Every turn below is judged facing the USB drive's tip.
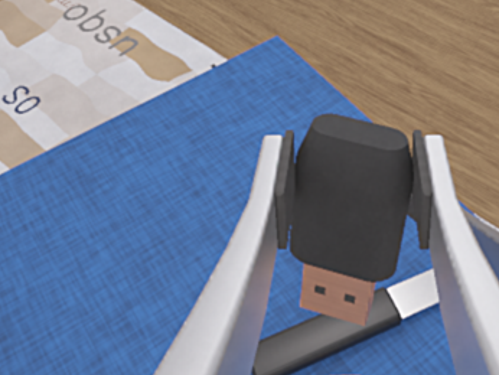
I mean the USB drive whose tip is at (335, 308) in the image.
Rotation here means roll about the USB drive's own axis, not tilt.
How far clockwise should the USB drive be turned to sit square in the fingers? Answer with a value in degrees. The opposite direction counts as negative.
16
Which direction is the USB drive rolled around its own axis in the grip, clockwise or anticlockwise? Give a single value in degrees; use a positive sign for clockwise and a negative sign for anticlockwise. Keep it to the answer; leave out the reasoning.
-16
